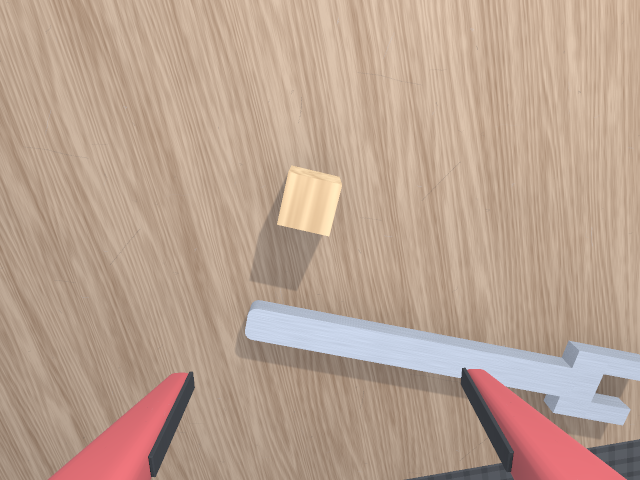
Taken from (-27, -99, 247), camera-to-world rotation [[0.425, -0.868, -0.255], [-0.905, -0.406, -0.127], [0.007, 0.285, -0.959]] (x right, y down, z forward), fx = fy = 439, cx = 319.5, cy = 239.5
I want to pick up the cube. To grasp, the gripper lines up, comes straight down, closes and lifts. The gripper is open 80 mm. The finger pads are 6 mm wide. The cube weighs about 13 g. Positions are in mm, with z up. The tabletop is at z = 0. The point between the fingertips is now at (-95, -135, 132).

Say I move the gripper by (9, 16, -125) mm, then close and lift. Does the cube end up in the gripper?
No
